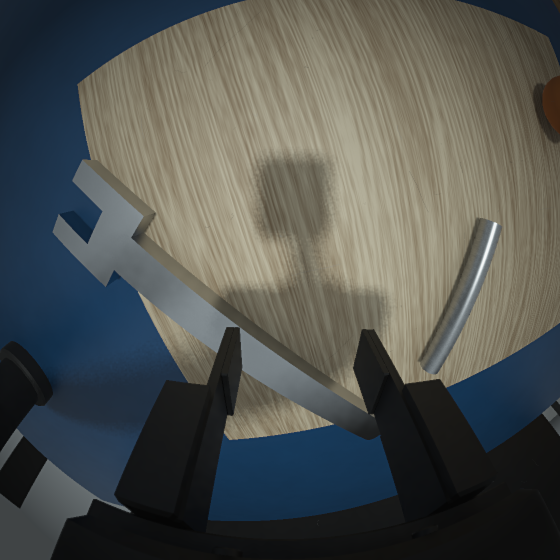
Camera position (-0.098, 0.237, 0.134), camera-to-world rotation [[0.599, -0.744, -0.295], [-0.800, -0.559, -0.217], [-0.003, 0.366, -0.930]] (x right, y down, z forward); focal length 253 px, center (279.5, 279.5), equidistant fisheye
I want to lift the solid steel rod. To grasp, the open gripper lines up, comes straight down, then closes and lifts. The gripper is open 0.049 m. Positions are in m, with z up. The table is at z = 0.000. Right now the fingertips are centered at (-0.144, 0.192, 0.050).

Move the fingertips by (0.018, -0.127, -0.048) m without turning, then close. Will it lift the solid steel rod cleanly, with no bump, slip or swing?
Yes.
